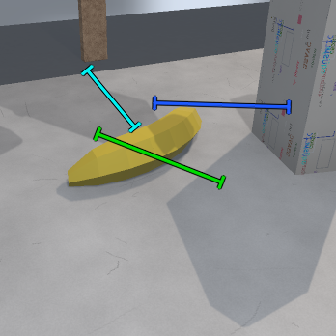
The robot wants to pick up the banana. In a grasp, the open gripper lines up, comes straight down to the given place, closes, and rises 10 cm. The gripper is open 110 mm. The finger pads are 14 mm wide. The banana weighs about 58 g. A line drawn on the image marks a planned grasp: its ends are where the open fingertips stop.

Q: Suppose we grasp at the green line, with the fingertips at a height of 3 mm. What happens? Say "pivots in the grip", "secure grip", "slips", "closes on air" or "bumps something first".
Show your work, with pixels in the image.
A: Open fingertips: (97, 133) and (221, 182)
Way in: clear.
The fingers overlap it by 23 mm from their tips.
Width at the pads: 30 mm
Once gripped, the pads press on it head-on.
Weight: about 58 g
Center of mass: (154, 141), 6 mm horizontally from the middle of where it's gripped
The pads can hold that.
Answer: secure grip
